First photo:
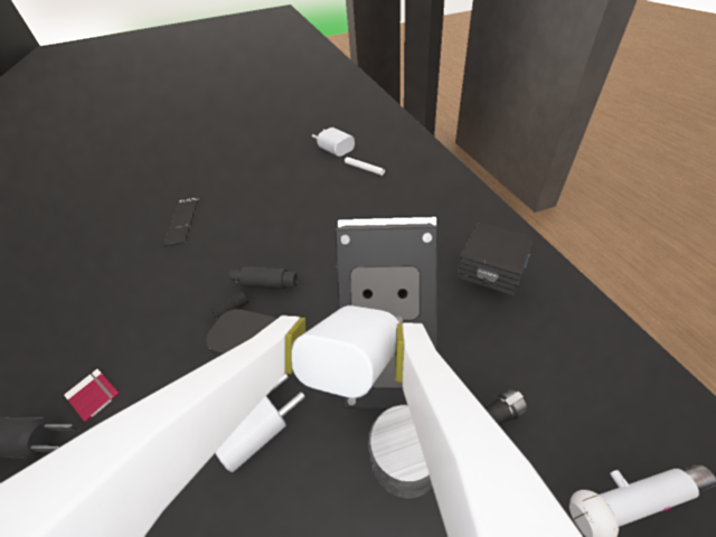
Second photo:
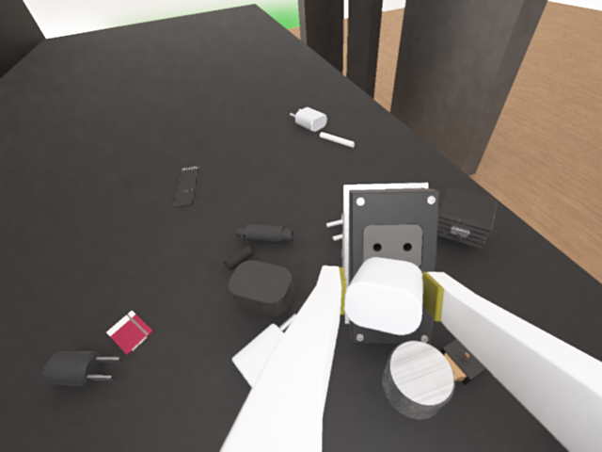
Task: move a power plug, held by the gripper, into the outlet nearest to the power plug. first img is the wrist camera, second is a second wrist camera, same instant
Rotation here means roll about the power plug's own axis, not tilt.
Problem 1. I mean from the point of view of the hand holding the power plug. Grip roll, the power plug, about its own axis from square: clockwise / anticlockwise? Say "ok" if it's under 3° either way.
ok
